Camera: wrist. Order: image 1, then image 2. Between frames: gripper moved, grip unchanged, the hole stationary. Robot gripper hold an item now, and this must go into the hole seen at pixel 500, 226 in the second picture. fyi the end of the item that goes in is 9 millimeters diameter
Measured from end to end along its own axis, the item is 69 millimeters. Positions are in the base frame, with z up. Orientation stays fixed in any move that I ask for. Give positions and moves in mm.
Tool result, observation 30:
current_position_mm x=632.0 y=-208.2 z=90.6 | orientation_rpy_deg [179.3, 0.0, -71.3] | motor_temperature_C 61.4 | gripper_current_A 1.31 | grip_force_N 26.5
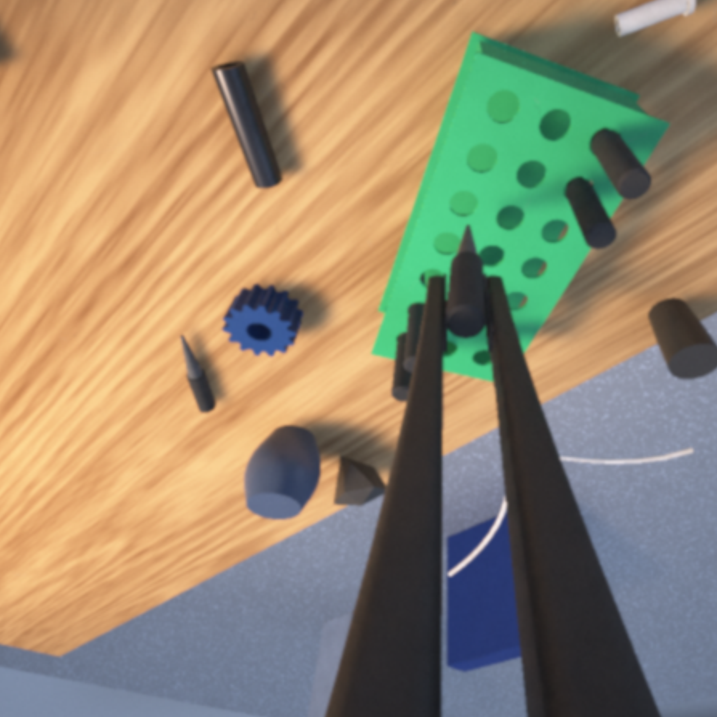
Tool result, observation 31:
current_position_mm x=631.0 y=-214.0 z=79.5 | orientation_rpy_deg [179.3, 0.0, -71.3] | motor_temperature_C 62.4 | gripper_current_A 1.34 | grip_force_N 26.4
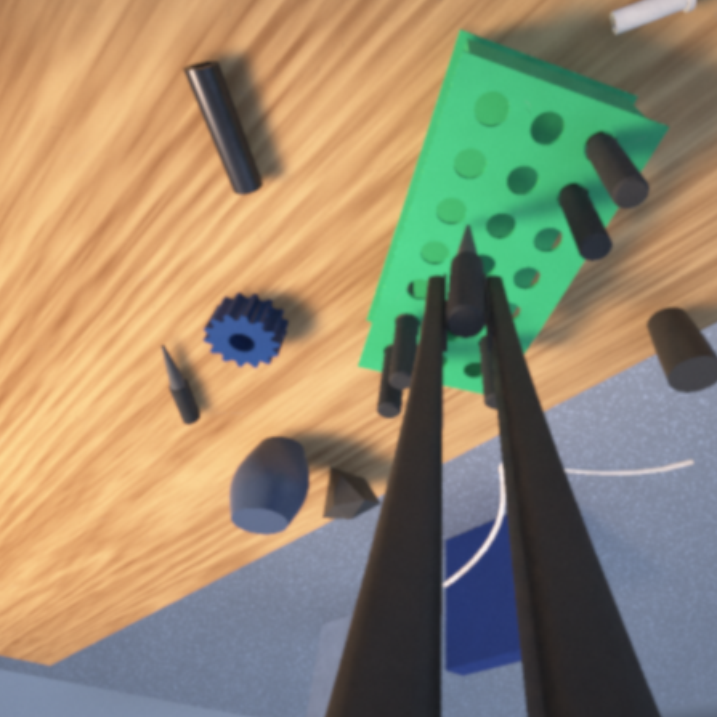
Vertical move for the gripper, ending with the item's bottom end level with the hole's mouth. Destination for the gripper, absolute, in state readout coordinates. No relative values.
x=631.0 y=-214.0 z=79.2

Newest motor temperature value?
62.4 C
